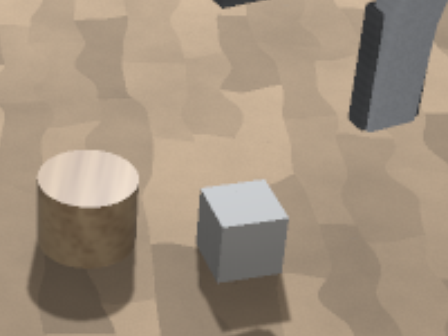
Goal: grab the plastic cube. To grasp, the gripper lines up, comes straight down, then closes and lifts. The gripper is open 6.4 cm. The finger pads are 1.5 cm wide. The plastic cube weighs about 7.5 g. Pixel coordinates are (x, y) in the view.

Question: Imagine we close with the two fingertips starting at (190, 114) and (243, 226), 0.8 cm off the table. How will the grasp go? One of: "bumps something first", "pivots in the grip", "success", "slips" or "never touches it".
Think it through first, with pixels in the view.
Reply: Way in: a finger hits the plastic cube at (221, 196).
Answer: bumps something first
